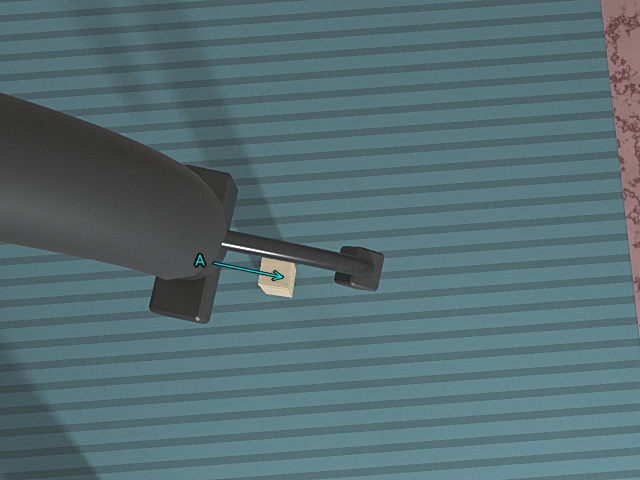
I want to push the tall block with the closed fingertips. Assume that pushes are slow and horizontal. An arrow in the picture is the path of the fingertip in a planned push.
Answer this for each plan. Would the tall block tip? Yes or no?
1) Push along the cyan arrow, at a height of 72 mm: Yes
